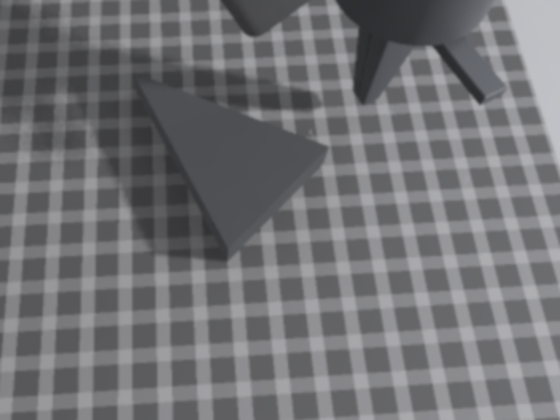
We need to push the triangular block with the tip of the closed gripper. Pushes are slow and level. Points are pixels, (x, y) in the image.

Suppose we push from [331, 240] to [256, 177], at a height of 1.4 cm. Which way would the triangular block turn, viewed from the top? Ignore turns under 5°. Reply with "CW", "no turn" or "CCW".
no turn
